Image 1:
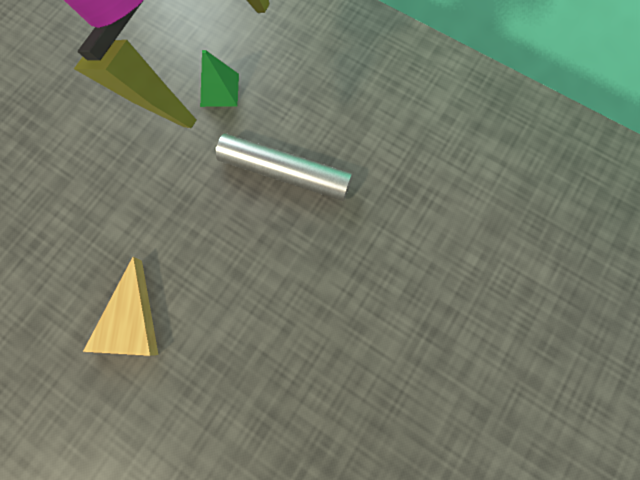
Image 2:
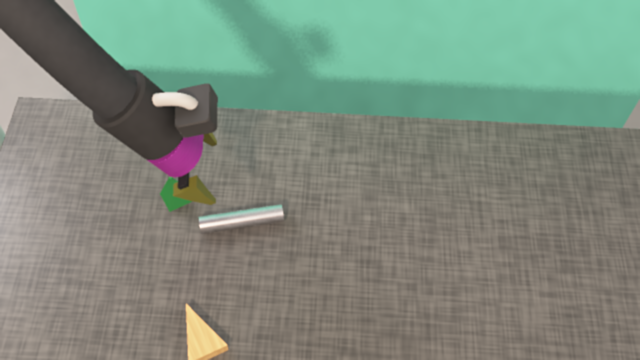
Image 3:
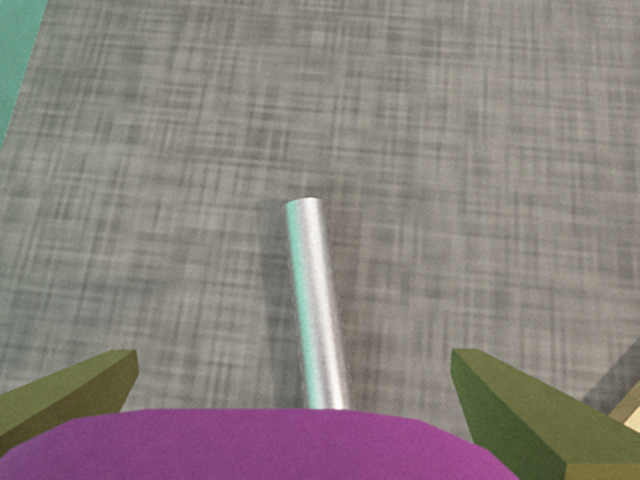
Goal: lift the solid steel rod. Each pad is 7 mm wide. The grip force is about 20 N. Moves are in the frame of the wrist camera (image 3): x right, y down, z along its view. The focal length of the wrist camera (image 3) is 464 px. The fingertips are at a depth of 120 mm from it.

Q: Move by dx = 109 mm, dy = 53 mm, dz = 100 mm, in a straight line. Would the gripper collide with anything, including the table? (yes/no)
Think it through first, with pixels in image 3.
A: Path of the gripper's tip: [293, 360] to [534, 418]
Height above the table: 126 mm to 12 mm
After 150 mm, a finger hits the triangular wooden block at [625, 422].
Answer: yes
